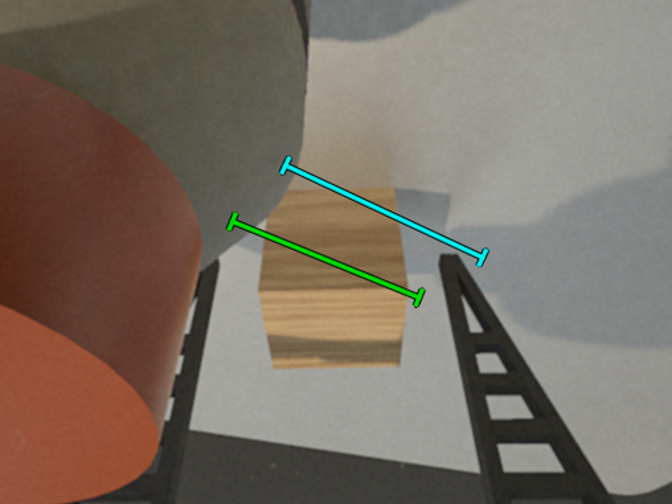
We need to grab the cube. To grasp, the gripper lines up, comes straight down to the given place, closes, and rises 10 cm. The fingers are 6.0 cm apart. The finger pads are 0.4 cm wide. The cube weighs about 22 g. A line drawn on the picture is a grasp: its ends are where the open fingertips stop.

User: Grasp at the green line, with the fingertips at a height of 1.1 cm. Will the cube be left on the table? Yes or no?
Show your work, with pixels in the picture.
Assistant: Open fingertips: (232, 221) and (419, 297)
Way in: clear.
The fingers overlap it by 2.2 cm from their tips.
Width at the pads: 4.2 cm
Once gripped, the pads press on it about 25° from head-on.
Weight: about 22 g
Center of mass: (334, 277), 0.1 cm horizontally from the middle of where it's gripped
The pads can hold that.
Answer: No
